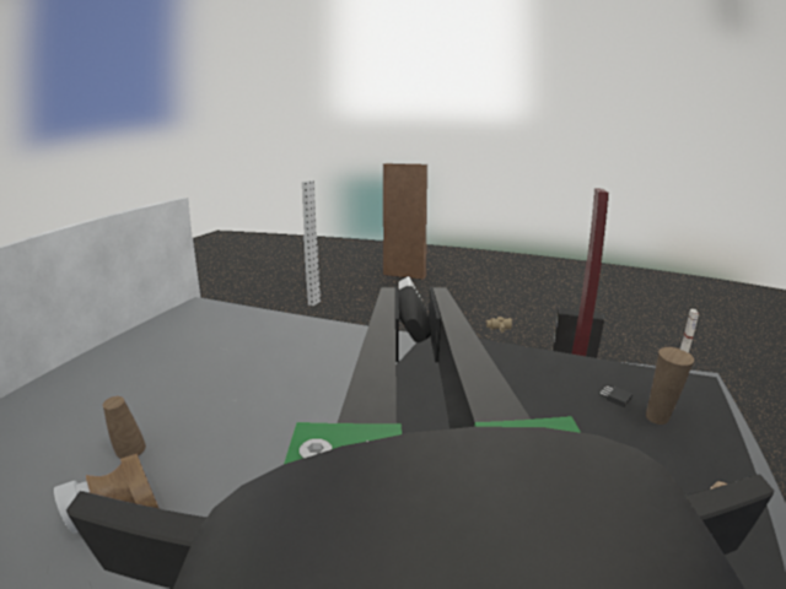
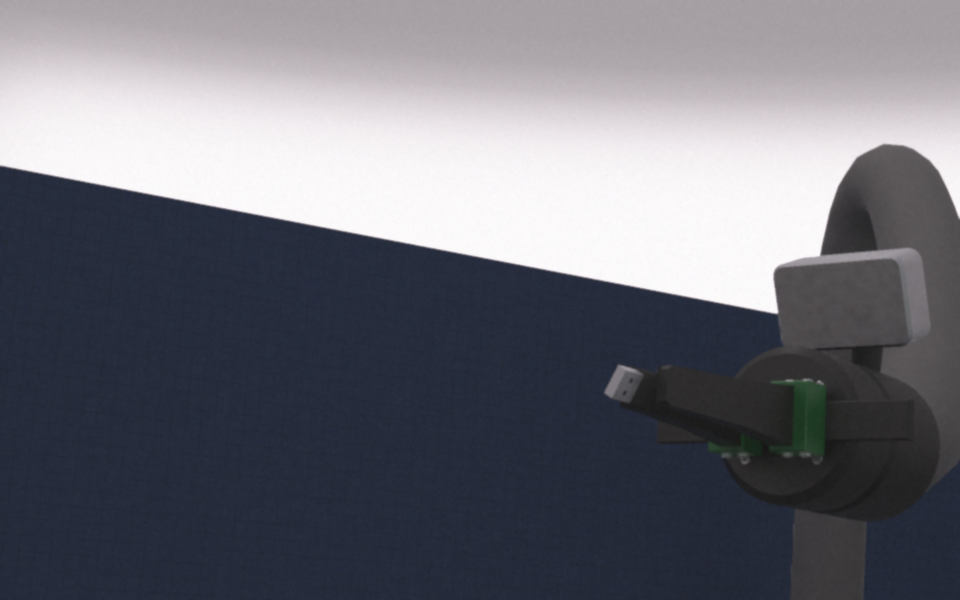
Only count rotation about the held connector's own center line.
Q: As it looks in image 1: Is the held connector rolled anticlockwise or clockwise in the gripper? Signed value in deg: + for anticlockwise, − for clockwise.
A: 29.6

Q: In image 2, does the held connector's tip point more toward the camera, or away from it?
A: Toward
